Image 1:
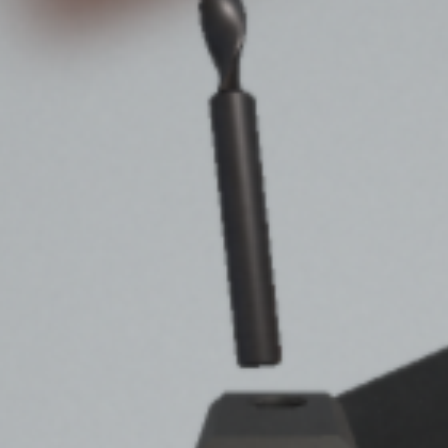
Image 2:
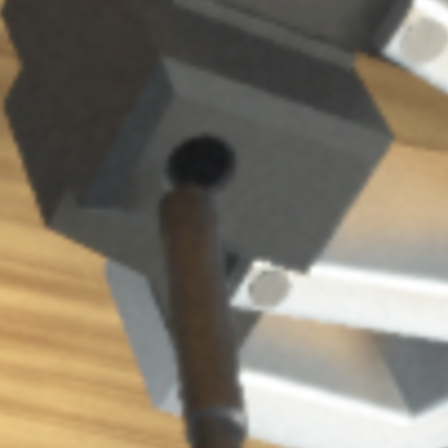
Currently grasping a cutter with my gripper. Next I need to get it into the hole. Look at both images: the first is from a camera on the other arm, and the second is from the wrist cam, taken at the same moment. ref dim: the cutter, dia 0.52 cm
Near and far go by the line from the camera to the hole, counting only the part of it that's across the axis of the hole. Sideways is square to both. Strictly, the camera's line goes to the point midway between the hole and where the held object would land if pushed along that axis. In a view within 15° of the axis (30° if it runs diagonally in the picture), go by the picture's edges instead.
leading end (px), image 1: [260, 367]
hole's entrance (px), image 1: [276, 401]
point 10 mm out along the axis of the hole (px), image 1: [275, 314]
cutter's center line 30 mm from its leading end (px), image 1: [232, 101]
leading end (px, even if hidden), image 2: [186, 205]
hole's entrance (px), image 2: [198, 168]
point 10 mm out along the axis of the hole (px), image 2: [229, 233]
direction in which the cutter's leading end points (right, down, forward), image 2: [-0.06, -0.77, 0.63]
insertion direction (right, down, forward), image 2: [-0.25, -0.75, 0.62]
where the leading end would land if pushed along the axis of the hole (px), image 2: [174, 181]
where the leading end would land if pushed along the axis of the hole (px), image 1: [260, 399]

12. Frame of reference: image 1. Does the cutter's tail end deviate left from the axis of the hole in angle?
yes

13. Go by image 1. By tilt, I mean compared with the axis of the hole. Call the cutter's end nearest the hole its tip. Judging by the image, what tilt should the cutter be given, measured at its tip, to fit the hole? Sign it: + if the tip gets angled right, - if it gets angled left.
-5.2°

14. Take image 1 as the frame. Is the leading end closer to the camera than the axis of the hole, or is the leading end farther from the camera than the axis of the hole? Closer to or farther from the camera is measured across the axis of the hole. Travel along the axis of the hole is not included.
farther

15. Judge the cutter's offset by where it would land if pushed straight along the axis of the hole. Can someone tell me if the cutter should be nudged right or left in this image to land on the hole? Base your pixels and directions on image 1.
It should be nudged right.

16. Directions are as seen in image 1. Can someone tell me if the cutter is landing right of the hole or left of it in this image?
It's landing left of it.

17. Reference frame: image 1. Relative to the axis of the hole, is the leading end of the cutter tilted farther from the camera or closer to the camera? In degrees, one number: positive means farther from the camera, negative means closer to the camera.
-9.5

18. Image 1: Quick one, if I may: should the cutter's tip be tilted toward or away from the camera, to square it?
Away
